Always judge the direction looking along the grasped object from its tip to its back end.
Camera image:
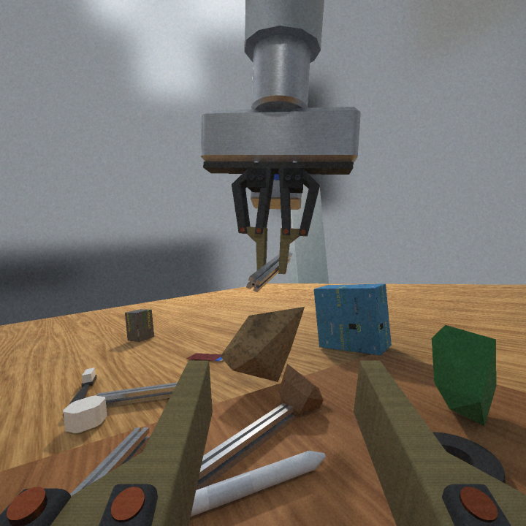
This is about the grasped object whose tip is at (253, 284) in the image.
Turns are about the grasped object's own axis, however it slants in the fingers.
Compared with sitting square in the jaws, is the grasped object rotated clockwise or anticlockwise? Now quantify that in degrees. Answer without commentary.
17° clockwise
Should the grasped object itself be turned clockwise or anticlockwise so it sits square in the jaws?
anticlockwise
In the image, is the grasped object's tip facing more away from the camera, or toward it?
toward
